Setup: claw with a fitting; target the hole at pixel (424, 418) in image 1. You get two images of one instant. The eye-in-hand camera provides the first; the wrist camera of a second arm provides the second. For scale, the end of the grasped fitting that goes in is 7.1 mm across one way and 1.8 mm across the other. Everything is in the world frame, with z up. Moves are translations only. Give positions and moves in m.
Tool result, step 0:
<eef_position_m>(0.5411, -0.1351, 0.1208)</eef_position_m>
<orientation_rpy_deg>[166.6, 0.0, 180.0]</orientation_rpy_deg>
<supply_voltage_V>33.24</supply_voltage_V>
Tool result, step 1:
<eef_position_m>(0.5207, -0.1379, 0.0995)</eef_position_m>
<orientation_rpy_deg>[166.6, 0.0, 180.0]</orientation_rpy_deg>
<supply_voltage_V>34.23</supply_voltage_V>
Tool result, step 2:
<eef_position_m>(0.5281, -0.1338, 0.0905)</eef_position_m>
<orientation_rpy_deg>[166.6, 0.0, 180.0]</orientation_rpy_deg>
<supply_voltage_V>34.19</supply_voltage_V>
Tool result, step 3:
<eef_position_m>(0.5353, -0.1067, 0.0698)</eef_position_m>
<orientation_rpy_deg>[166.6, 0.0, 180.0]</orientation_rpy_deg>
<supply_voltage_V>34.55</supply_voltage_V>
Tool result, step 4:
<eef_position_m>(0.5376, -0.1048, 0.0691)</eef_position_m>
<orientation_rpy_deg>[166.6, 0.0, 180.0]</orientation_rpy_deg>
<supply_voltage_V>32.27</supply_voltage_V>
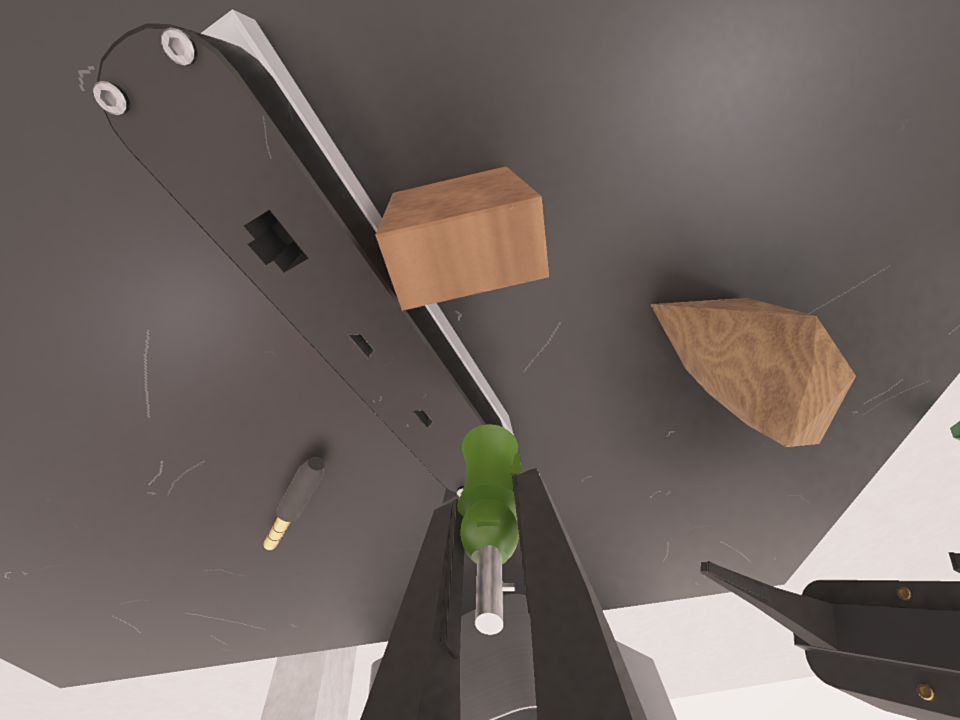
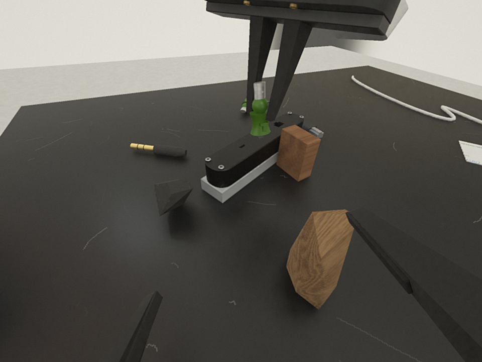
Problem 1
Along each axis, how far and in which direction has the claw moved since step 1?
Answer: (0.0169, 0.0331, -0.0304)
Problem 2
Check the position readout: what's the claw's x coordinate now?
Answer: 0.5376
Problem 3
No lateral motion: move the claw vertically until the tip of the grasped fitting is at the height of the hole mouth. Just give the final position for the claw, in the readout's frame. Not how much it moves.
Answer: (0.5376, -0.1048, 0.0519)
